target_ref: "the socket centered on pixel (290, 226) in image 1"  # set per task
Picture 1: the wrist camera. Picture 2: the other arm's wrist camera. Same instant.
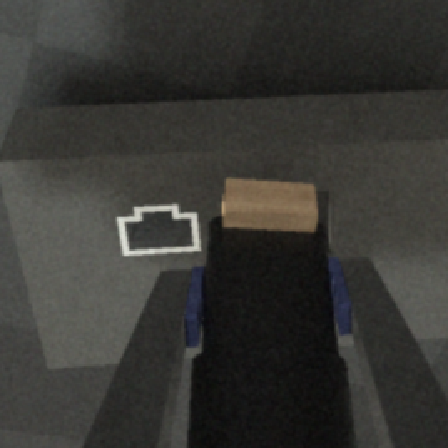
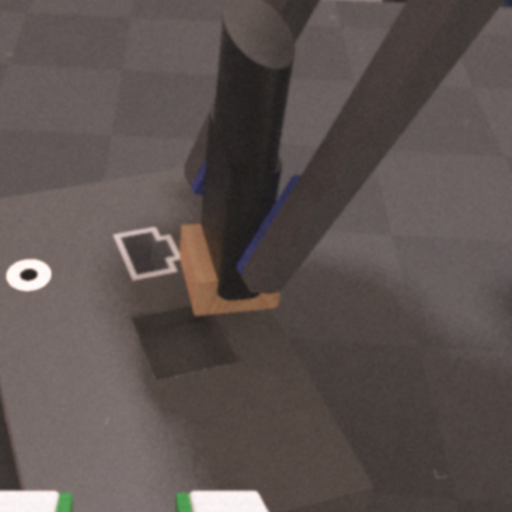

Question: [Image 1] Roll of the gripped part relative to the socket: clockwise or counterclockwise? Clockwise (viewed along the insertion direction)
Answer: Clockwise
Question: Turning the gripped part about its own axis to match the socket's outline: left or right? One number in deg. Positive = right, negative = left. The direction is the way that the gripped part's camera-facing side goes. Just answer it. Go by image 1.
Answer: -9
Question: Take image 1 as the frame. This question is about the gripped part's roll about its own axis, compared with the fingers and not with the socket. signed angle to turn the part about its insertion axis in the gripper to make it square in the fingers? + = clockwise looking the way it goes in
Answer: -9°
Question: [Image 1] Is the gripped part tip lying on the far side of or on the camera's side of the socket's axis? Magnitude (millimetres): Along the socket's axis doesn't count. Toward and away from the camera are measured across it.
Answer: 10 mm to the camera's side
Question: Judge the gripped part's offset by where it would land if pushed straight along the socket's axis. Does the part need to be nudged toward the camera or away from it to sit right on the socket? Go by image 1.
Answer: Away from it
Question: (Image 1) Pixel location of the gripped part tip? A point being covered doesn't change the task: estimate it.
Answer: (264, 212)
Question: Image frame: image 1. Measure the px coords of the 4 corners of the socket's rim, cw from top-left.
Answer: (247, 196), (331, 191), (331, 253), (250, 259)
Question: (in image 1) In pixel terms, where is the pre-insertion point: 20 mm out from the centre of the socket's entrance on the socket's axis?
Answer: (296, 302)
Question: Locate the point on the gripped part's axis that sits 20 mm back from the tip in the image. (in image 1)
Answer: (267, 296)
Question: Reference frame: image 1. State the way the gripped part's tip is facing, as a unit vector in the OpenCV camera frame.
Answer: [-0.12, -0.55, 0.83]
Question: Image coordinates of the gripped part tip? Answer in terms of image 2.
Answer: (226, 283)
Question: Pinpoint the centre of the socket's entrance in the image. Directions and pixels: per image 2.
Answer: (183, 337)
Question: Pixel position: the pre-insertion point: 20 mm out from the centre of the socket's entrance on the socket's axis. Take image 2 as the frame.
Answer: (191, 261)
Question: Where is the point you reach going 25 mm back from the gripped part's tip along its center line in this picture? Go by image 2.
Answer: (239, 178)
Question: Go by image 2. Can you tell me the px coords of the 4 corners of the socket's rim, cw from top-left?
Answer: (131, 316), (208, 300), (238, 360), (156, 378)
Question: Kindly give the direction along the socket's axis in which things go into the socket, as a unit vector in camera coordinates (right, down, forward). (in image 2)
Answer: [-0.01, 0.70, 0.71]
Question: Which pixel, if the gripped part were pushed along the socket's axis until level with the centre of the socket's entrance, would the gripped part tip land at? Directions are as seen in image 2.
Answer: (222, 309)
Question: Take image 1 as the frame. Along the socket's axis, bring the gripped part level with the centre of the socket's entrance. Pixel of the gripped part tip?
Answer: (263, 187)
